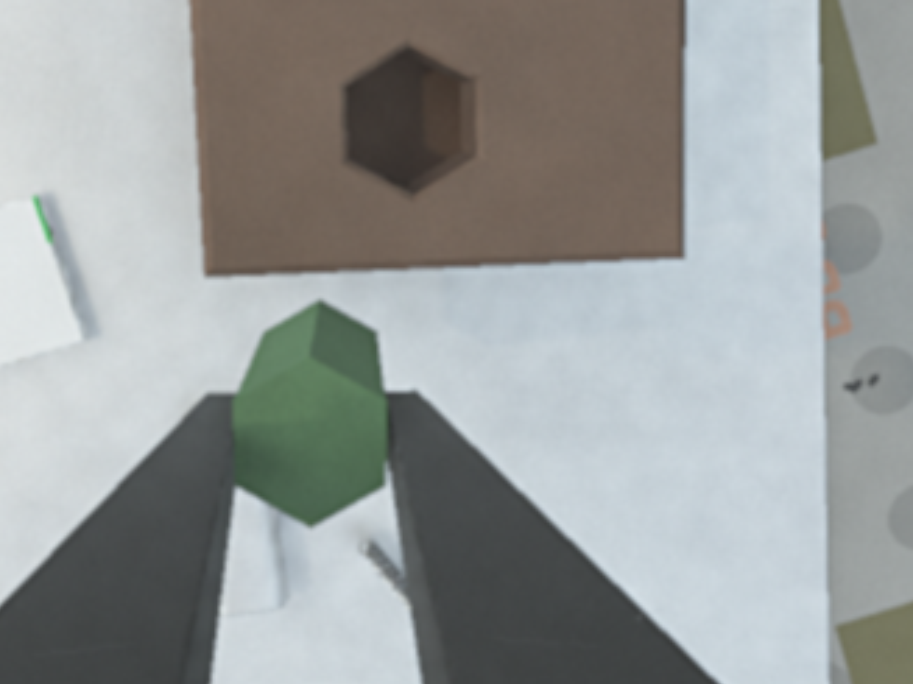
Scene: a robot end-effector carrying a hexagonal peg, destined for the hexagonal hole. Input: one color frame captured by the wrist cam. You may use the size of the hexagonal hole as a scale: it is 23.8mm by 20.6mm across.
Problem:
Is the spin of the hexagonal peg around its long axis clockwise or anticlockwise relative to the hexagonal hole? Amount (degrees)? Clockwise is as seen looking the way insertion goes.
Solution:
1.6° clockwise

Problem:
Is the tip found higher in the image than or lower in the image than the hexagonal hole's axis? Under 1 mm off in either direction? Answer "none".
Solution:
Lower

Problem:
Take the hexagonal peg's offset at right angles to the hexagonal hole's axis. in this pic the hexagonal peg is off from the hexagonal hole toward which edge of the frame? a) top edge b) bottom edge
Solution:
b

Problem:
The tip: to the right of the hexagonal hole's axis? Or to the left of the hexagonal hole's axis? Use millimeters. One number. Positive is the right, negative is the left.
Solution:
-14.5

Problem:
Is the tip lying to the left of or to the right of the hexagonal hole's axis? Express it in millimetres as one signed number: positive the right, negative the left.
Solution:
-14.5

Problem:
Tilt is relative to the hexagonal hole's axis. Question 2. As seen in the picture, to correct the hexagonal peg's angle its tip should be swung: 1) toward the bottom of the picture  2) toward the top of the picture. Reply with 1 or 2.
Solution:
2

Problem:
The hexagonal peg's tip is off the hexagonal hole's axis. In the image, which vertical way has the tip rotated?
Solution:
Down

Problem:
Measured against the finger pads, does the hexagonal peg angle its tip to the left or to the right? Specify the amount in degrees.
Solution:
2.3° right

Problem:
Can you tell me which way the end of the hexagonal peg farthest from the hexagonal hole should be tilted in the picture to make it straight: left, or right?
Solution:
Right

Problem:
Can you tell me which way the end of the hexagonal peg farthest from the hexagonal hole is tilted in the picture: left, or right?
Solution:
Left

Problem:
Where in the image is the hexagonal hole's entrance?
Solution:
[412, 121]

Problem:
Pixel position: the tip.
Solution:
[320, 364]

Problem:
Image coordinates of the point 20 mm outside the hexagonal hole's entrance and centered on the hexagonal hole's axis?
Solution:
[425, 124]

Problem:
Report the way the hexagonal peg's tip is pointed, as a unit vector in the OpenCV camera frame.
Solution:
[0.03, -0.09, 1.00]

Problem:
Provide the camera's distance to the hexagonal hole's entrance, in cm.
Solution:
17.1 cm

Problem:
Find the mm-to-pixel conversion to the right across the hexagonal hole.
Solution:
6.3

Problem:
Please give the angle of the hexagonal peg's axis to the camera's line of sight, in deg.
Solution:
12.7

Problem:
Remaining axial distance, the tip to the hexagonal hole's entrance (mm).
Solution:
Hard to tell when looking along the axis: probably 0 to 12 mm. A side view would help.

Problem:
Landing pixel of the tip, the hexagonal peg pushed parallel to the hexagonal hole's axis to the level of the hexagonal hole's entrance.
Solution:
[320, 353]
